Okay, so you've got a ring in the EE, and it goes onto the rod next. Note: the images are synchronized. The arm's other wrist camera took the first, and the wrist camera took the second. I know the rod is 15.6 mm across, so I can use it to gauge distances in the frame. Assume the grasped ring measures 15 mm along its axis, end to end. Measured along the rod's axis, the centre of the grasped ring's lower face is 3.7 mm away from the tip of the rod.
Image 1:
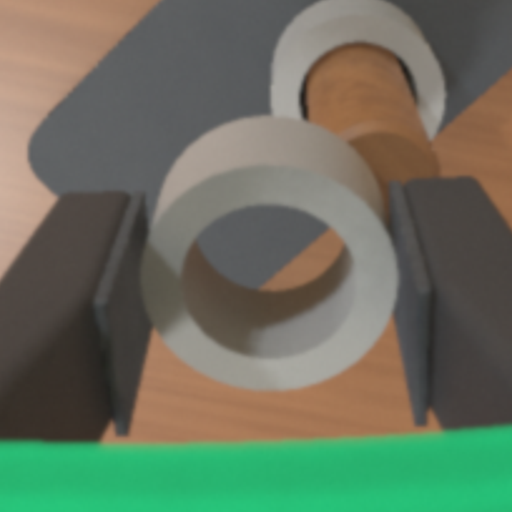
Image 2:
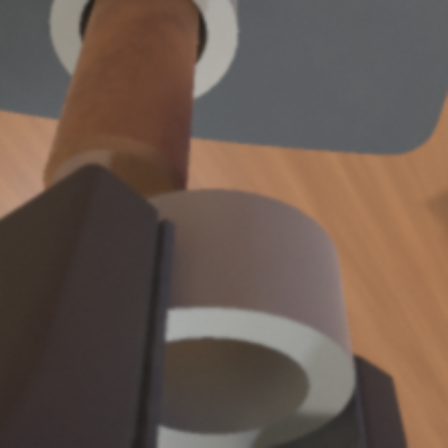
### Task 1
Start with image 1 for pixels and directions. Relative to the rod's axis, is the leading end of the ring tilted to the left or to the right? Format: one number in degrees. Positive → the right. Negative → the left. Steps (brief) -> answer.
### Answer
Leading end at (270, 222)
10 mm back along its center line: (269, 261)
If it were straight, that would be at (269, 261)
The difference has a component of 0.0 px to the right
At about 9.14 px/mm, that's 0.0 / 9.14 = 0.0 mm
Its back end leans asin(0.0 / 10) = 0° that way
So: 0

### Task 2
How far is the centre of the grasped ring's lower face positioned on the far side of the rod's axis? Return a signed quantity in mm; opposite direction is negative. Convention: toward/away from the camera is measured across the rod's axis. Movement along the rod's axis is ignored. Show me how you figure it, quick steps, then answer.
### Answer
Image 1: leading end at (270, 222), rod at (378, 184)
Image 2: leading end at (214, 274), rod at (113, 196)
Let g be the gap along the axis, d the offset away from image 1's camera, and s the offset to the right in image 1
s ≈ -13.3 mm
In image 1 it looks 1.6 mm out along the axis: 0.39 g + 0.91 d + 0.13 s = 1.6
In image 2 it looks 6.7 mm out along the axis: 0.7 g - 0.59 d - 0.4 s = 6.7
Solving: g = 3.7 mm, d = 2.1 mm
So: 2.1
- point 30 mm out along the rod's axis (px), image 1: (407, 307)
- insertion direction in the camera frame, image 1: [-0.02, -0.33, 0.95]
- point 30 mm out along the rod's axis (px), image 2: (71, 440)
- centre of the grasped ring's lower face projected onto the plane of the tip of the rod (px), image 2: (214, 250)
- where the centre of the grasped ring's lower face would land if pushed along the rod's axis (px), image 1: (271, 210)
